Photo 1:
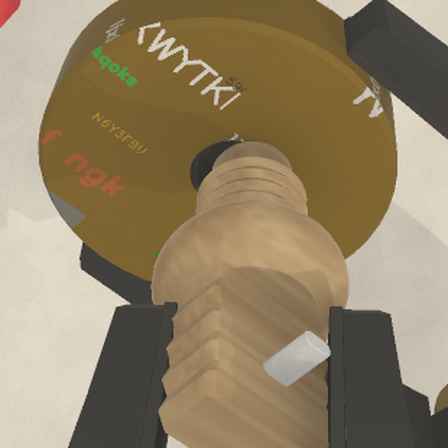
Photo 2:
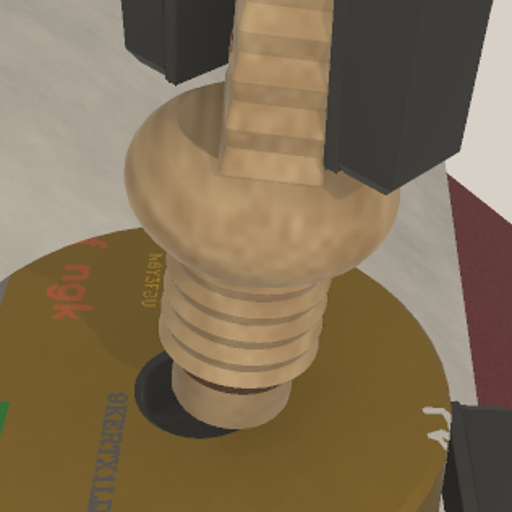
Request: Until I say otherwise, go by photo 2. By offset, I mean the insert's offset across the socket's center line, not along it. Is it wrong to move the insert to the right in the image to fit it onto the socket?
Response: Yes
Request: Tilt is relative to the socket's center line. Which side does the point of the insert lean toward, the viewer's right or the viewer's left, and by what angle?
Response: The viewer's left, 6°
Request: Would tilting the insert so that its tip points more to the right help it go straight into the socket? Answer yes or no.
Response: yes
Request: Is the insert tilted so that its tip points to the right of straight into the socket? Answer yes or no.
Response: no
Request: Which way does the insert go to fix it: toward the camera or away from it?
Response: Away from the camera, 1.2 mm.
